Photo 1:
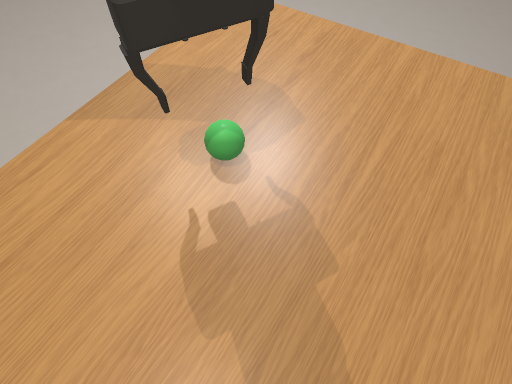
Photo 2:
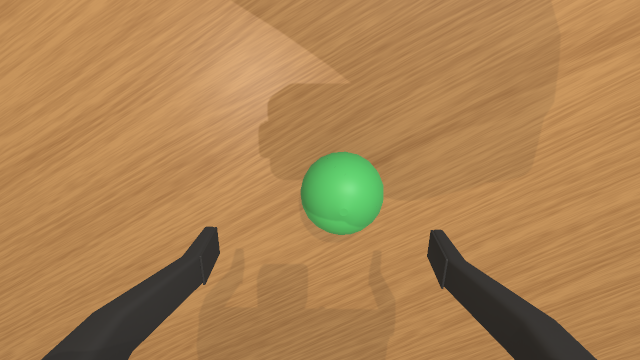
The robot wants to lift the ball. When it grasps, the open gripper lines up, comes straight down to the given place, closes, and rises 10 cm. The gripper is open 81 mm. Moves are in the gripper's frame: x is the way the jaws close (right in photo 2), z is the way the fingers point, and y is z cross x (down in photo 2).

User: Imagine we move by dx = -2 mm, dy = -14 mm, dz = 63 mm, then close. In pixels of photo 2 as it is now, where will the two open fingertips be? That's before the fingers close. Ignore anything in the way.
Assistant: [244, 153] and [398, 154]

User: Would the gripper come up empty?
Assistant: Yes
